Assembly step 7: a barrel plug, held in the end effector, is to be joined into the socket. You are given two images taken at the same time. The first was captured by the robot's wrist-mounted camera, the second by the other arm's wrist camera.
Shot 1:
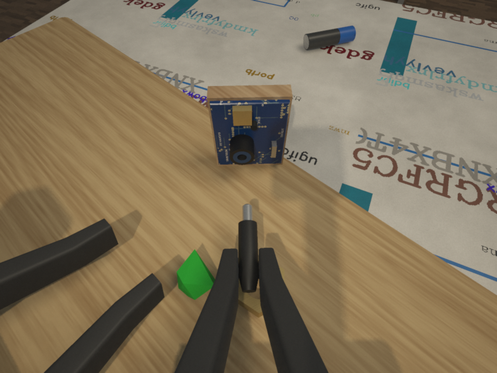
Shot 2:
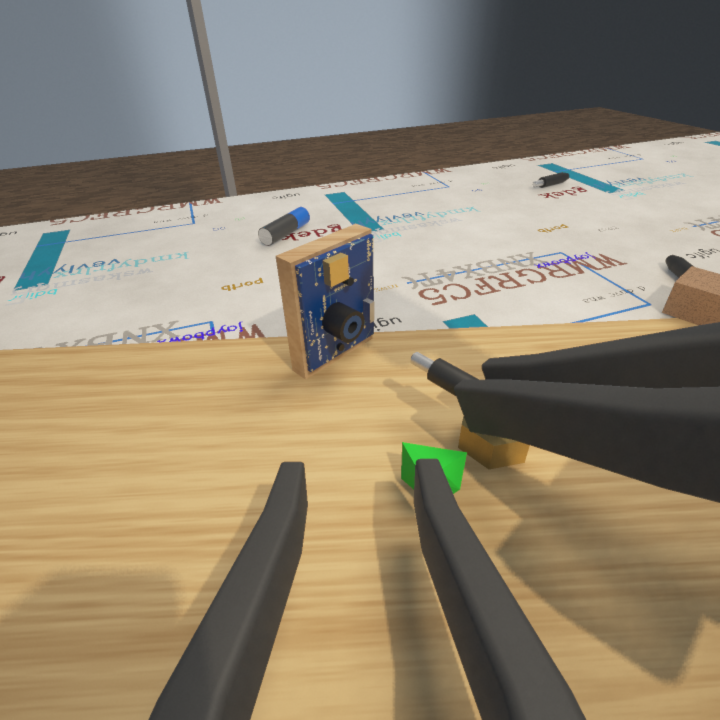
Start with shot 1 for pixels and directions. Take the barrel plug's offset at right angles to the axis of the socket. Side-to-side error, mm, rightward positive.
3 mm
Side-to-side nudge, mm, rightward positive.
-3 mm
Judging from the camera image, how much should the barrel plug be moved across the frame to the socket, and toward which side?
3 mm toward the left
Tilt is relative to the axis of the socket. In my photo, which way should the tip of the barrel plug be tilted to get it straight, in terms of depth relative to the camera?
Away from the camera
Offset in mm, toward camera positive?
-1 mm
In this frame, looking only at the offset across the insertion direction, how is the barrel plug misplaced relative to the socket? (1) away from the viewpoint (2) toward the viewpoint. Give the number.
1
